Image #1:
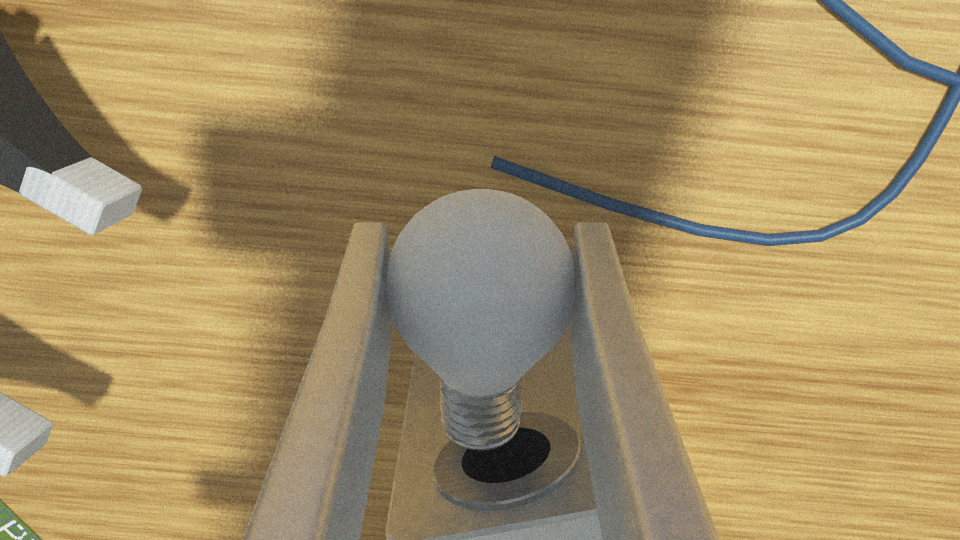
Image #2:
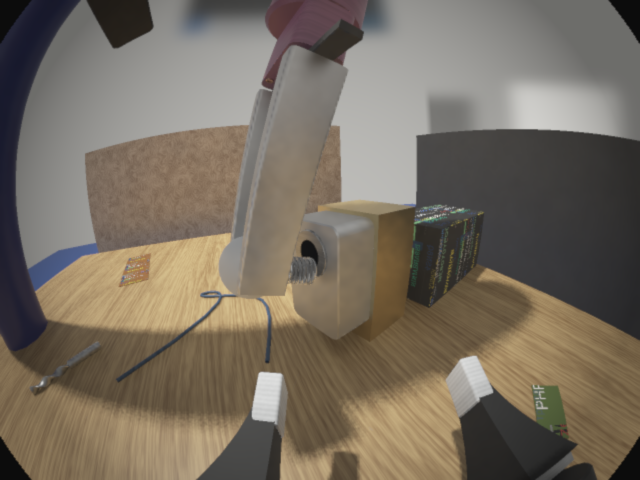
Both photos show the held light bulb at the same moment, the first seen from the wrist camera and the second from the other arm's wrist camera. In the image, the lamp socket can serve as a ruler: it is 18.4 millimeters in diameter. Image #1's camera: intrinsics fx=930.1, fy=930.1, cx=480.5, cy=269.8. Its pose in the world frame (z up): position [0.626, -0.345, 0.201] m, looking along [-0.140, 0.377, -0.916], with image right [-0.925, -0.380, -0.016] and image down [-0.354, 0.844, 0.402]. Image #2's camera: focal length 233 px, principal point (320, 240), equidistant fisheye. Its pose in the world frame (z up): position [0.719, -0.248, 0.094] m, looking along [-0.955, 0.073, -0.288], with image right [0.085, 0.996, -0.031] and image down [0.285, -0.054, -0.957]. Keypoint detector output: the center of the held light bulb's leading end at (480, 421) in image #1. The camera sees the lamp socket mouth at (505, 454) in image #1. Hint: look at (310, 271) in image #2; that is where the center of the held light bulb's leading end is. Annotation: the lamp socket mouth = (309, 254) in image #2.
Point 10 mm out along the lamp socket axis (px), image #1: (494, 412)
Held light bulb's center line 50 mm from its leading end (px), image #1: (480, 231)
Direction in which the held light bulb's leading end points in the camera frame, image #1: [0.00, 0.77, 0.64]
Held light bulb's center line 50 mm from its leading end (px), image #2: (228, 265)
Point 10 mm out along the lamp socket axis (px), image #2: (295, 258)
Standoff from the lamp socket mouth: 2.9 mm
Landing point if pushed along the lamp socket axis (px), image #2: (314, 269)
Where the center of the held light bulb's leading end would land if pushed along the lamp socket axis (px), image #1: (484, 432)
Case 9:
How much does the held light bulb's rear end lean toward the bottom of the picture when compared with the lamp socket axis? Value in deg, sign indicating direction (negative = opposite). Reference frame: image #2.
-20.2
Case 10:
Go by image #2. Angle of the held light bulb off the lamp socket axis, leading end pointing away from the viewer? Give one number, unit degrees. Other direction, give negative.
-4.4
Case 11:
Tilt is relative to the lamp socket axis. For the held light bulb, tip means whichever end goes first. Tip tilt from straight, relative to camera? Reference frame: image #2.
4.4° toward the camera.
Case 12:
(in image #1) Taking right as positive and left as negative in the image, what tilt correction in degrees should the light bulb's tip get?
10.2°
